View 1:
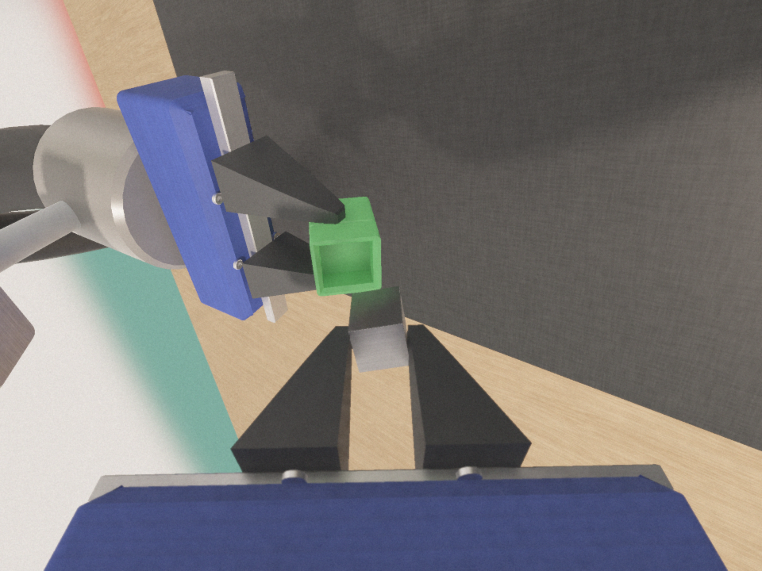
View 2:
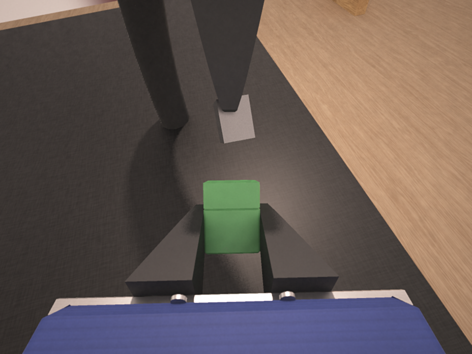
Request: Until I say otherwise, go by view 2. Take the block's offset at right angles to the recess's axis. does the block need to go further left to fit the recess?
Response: yes
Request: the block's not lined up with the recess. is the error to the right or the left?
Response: to the right
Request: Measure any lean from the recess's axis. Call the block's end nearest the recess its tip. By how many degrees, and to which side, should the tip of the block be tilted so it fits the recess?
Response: 9° to the left
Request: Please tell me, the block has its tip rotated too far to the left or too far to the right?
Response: Too far to the right.
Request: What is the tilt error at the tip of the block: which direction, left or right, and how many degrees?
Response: Right, 9°
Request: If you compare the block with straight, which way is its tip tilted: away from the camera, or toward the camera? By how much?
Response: Away from the camera, 9 degrees
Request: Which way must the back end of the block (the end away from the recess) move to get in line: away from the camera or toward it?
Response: Away from the camera
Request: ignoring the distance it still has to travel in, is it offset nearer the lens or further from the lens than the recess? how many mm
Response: further from the lens, 9.2 mm
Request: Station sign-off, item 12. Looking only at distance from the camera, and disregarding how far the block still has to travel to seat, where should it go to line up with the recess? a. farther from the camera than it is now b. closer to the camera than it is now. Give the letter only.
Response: b
